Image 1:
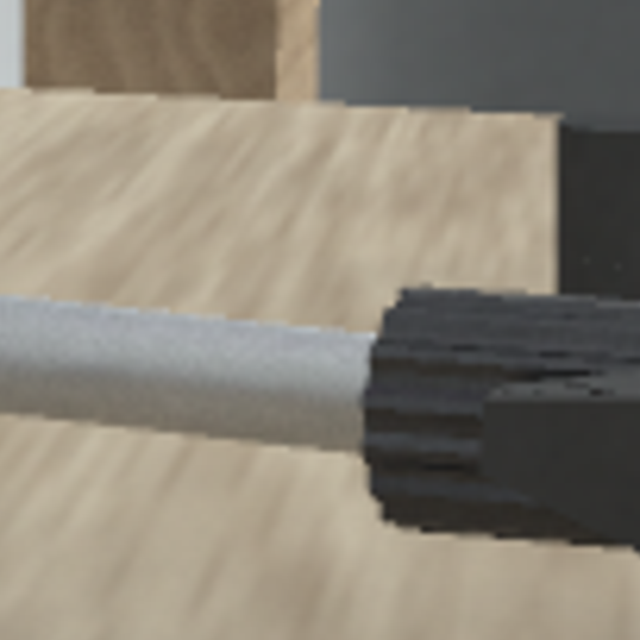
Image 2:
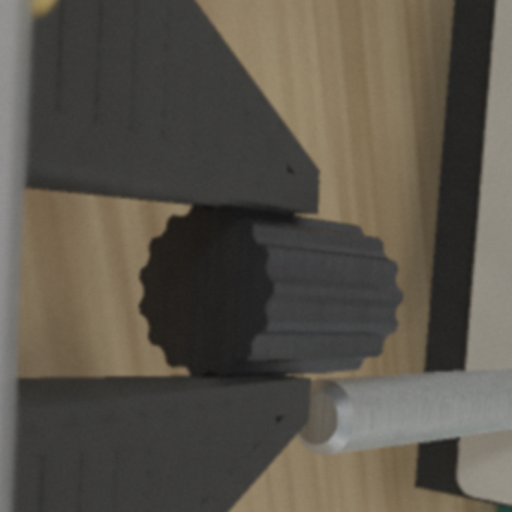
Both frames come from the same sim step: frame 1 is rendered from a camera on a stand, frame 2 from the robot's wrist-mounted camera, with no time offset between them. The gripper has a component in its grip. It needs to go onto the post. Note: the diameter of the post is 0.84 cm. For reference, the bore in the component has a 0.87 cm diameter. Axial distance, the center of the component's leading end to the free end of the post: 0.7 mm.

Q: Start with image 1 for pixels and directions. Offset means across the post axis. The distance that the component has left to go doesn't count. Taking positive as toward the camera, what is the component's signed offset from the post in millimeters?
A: +13.3 mm
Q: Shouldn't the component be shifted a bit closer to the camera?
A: No
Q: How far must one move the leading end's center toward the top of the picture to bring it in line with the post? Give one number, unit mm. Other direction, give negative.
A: 0.6
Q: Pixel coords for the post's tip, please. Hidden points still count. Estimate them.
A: x=465, y=405
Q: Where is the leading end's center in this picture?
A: x=406, y=407
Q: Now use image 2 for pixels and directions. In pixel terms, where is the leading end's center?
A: x=337, y=297
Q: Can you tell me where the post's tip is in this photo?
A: x=315, y=417
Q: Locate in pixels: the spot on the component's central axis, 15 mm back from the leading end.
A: x=251, y=292
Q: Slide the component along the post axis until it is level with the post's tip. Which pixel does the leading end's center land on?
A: x=340, y=297
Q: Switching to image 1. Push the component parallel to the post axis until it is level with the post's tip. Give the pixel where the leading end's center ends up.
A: x=397, y=406
